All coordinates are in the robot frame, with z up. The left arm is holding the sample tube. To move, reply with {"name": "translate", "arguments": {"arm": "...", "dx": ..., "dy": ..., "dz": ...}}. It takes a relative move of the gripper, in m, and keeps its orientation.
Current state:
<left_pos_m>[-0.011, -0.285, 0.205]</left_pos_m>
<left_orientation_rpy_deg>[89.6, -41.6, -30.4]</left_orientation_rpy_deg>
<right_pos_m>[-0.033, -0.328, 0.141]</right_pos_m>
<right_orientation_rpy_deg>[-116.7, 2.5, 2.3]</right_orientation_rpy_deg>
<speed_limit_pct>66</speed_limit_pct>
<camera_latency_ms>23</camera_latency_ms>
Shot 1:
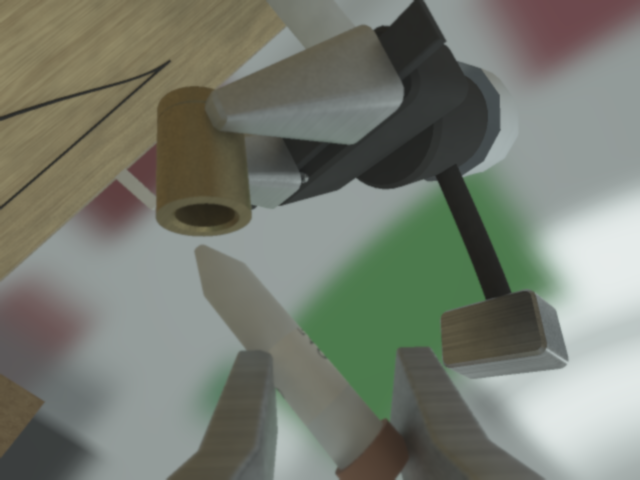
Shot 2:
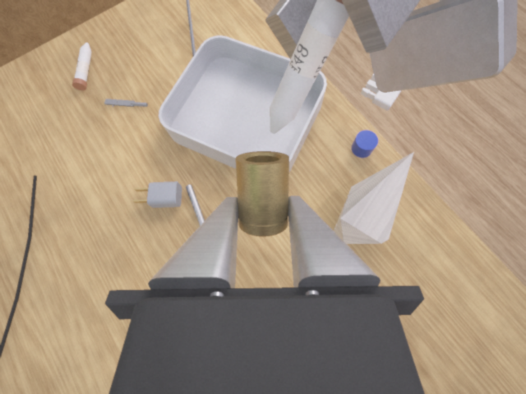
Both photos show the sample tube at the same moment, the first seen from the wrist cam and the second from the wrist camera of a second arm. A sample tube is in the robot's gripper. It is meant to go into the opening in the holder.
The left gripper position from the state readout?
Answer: [-0.011, -0.285, 0.205]

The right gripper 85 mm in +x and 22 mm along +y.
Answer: {"name": "translate", "arguments": {"arm": "right", "dx": 0.085, "dy": 0.022, "dz": 0.000}}
